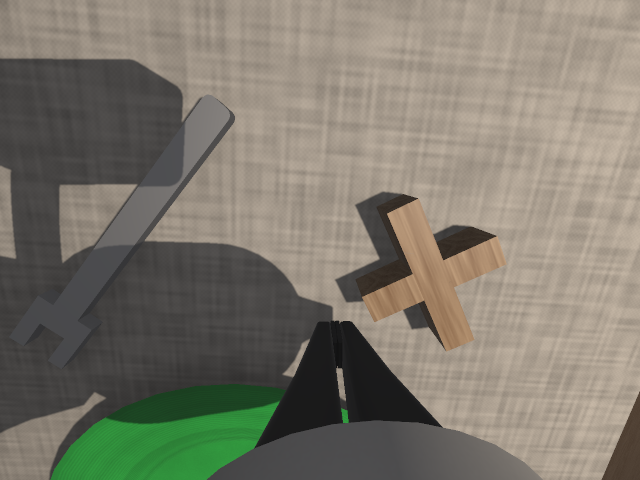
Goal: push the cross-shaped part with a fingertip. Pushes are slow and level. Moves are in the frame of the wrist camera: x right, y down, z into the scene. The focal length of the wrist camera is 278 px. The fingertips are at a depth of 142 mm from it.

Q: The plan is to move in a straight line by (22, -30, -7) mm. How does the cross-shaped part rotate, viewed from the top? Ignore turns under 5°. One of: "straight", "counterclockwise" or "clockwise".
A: clockwise

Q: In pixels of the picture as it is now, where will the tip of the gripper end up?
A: (381, 276)

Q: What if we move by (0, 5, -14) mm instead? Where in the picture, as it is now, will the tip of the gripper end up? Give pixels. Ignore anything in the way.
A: (336, 354)
